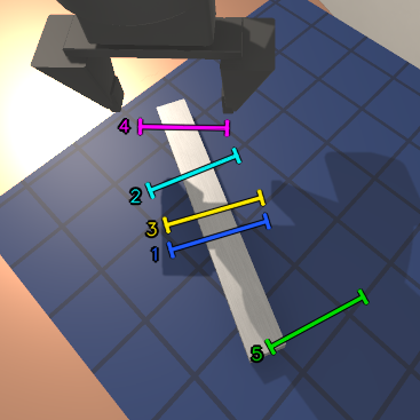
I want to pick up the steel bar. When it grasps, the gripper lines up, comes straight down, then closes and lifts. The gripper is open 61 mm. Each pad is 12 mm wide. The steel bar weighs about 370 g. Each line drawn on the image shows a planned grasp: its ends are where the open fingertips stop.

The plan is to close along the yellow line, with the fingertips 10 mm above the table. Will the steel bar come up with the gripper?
Yes
